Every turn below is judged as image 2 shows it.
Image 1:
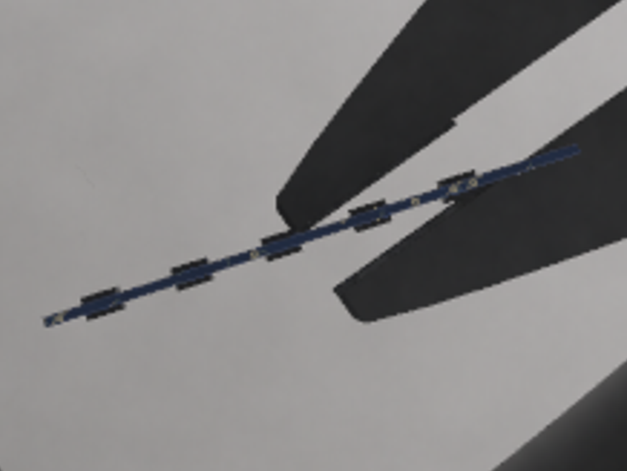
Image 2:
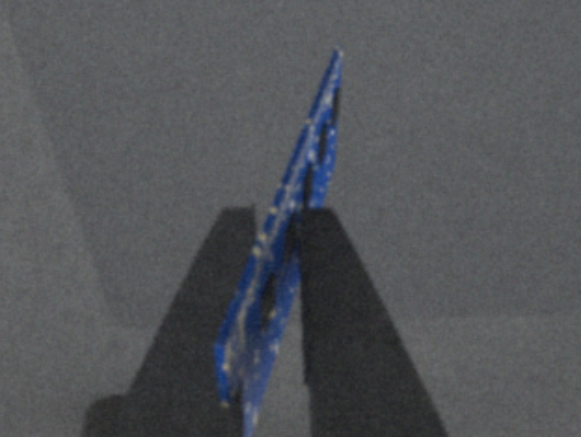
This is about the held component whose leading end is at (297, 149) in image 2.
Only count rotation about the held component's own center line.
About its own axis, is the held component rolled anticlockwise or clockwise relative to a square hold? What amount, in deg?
17.2 degrees clockwise
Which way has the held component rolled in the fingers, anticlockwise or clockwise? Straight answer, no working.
clockwise
